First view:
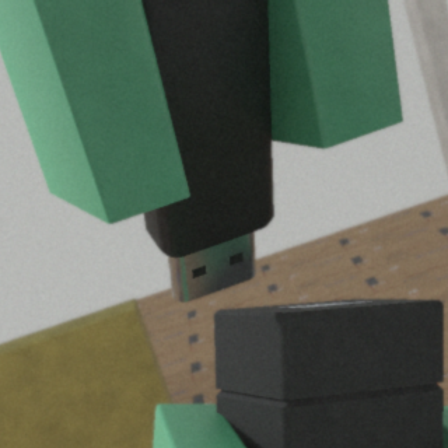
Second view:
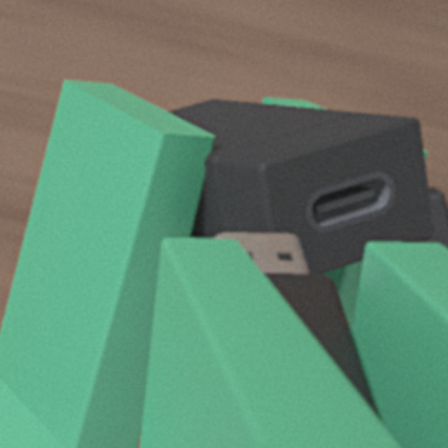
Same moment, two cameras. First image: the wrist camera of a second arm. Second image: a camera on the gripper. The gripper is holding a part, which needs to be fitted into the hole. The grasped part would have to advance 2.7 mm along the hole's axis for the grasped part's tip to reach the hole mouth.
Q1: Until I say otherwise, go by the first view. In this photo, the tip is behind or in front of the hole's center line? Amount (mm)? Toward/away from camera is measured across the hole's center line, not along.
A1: 7.2 mm in front

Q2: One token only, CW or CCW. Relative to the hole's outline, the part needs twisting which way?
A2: CCW

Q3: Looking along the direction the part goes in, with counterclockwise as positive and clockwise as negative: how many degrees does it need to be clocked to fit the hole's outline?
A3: 10°

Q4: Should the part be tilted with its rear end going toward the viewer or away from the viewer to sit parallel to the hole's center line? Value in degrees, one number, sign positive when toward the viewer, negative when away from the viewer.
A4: -38

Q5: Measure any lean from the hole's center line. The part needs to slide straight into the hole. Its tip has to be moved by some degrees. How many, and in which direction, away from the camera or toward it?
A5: 38 degrees, toward the camera.

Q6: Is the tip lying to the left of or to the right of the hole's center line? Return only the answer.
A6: Left

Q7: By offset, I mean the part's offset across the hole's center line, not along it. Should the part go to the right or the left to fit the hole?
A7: It should go to the right.
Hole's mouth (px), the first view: (325, 305)
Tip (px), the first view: (214, 285)
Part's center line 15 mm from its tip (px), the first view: (203, 150)
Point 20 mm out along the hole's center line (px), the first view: (323, 97)
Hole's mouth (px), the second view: (350, 201)
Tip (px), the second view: (254, 241)
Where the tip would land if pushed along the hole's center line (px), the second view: (239, 236)
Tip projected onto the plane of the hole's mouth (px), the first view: (215, 314)

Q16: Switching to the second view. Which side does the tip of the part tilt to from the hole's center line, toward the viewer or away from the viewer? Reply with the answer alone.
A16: Away

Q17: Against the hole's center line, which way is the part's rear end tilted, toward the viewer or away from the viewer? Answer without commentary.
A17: Toward
